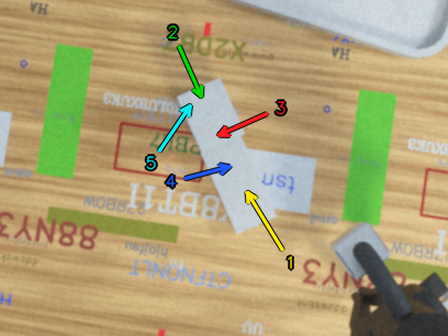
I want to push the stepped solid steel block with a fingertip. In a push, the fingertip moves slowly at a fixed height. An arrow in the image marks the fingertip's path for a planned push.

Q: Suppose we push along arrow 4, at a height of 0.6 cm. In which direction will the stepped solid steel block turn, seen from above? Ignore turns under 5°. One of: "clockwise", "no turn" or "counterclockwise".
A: counterclockwise

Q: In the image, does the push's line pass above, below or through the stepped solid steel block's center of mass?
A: Below it

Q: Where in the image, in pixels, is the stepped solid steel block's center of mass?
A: (217, 135)

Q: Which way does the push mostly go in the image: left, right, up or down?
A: right

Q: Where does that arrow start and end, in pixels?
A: From (185, 178) to (229, 166)
